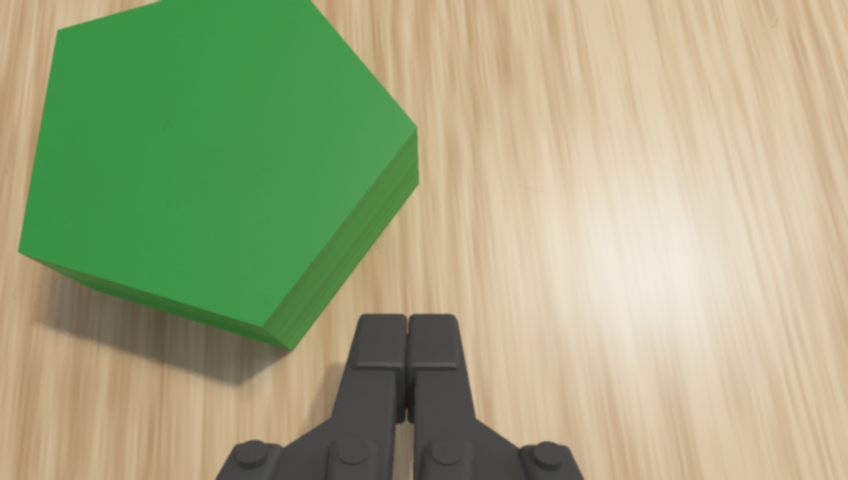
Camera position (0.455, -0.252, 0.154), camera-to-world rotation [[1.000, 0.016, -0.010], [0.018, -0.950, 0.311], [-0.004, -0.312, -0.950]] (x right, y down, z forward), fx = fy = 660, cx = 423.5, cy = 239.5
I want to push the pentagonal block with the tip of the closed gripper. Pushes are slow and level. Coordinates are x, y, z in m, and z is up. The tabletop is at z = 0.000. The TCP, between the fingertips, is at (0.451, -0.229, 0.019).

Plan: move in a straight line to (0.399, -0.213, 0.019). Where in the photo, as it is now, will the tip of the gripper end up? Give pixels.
(167, 263)

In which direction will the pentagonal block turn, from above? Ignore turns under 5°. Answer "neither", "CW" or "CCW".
CW
